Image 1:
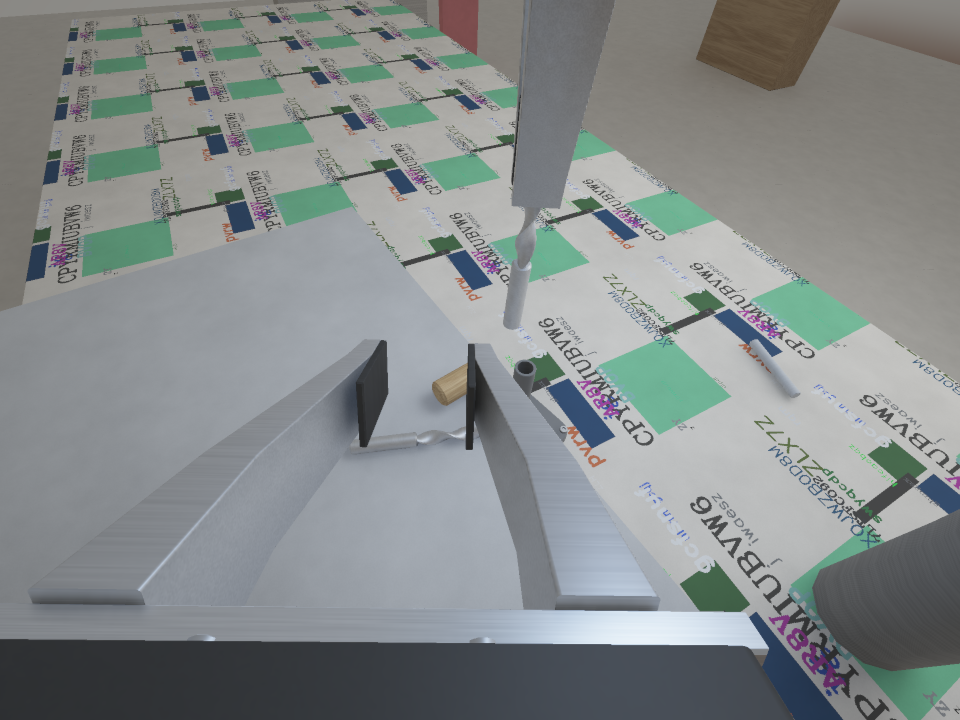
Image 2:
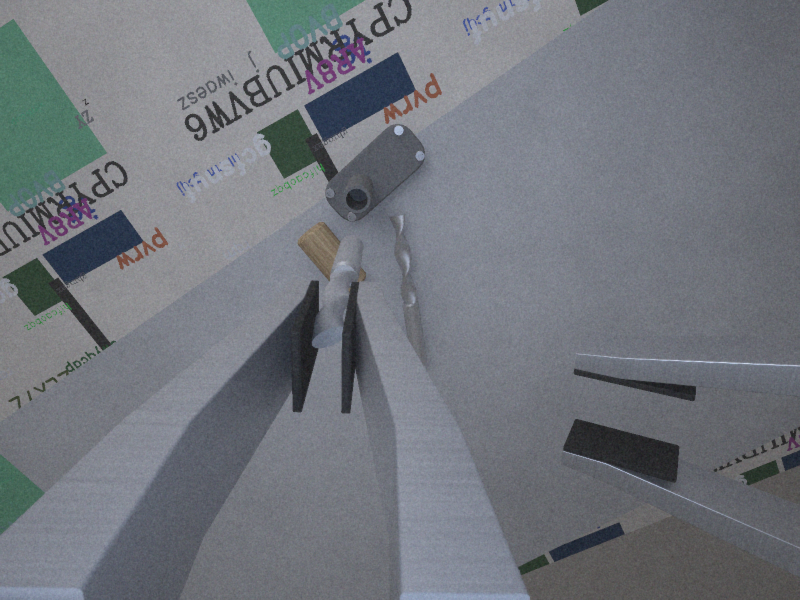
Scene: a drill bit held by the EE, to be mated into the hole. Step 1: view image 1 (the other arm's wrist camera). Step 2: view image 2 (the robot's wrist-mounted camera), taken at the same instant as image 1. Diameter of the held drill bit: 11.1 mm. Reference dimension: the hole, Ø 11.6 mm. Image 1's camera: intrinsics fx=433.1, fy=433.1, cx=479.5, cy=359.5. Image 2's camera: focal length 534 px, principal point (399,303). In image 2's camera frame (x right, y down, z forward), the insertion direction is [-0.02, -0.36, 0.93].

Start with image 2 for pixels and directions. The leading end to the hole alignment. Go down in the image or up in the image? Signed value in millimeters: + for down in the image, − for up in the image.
-14.2
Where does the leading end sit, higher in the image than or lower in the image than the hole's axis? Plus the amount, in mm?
14.2 mm lower
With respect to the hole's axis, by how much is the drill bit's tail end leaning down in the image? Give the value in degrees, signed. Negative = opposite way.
-1
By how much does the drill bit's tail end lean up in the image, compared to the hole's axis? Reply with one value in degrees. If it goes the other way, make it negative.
1
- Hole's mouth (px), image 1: (525,367)
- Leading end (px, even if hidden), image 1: (511,324)
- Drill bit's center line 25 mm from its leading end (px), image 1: (516,295)
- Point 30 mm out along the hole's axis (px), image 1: (530,339)
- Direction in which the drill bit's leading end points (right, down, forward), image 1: [-0.06, 0.63, 0.78]
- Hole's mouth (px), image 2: (356,199)
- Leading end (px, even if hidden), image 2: (351,246)
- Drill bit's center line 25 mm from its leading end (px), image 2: (348,259)
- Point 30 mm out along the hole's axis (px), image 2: (353,210)
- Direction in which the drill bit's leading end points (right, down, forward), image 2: [-0.03, -0.34, 0.94]
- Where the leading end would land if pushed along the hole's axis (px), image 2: (356,225)
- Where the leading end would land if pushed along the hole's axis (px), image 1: (505,366)
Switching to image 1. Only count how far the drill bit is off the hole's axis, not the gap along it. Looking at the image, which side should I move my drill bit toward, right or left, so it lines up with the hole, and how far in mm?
Right, 14.0 mm
